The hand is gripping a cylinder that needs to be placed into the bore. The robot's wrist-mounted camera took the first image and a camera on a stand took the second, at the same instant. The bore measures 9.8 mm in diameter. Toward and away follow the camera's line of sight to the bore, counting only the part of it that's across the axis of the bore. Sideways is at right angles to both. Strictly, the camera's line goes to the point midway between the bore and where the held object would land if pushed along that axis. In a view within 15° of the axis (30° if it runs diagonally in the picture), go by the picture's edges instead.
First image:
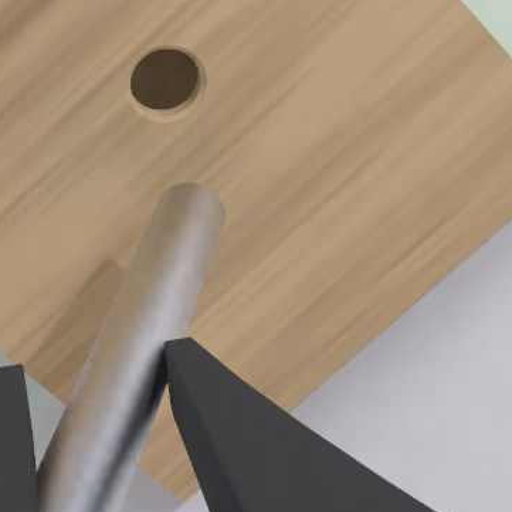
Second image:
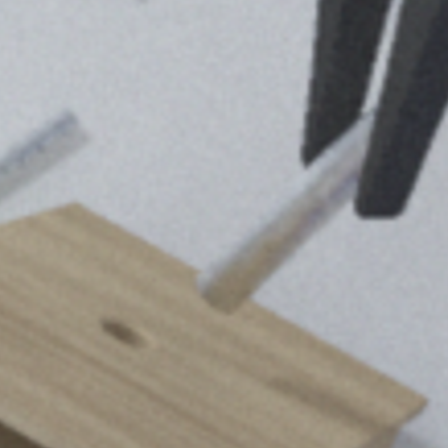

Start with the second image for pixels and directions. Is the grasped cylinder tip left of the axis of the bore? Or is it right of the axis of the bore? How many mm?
11.5 mm right

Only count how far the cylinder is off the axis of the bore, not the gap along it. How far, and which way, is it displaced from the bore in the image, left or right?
11.5 mm right

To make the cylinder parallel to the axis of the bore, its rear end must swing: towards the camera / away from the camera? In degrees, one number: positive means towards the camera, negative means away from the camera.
-16

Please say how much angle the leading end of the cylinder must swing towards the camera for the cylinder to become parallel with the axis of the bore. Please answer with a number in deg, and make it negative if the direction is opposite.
16

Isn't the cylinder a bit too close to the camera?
No

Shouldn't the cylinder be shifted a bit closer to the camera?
Yes

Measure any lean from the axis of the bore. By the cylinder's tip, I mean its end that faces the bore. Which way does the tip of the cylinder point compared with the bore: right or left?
Left

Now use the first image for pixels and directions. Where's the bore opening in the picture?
(166, 84)

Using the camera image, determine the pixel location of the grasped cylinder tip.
(191, 212)

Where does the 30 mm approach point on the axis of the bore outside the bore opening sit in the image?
(208, 171)

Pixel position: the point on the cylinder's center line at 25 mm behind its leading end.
(144, 327)

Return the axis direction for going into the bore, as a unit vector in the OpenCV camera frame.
[-0.13, -0.34, 0.93]

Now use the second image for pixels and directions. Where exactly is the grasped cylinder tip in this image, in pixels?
(216, 293)

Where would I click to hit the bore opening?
(128, 332)

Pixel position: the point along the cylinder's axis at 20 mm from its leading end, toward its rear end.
(286, 226)

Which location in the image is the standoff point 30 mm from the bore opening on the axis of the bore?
(194, 183)

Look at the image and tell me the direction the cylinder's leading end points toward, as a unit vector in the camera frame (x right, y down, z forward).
[-0.64, 0.61, 0.46]

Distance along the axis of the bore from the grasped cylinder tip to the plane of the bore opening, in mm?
10.5 mm

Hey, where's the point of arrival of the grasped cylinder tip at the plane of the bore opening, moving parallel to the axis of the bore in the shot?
(193, 344)

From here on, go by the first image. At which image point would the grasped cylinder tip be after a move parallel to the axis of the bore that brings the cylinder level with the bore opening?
(178, 180)
